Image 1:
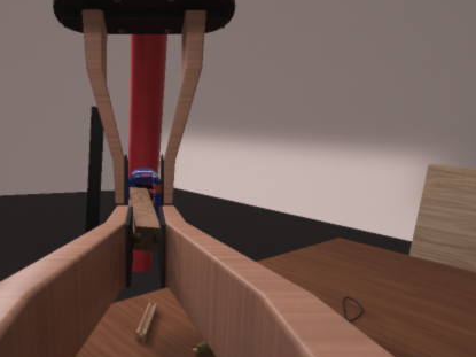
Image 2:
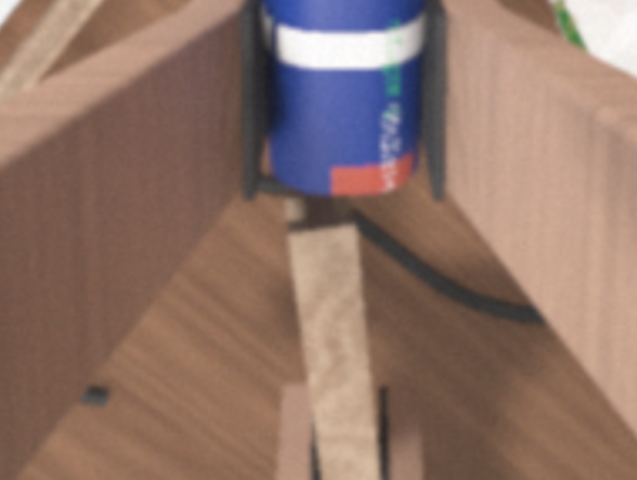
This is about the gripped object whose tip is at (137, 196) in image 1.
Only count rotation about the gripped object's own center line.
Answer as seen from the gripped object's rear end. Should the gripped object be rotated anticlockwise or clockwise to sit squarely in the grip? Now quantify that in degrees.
anticlockwise, 6.3 deg
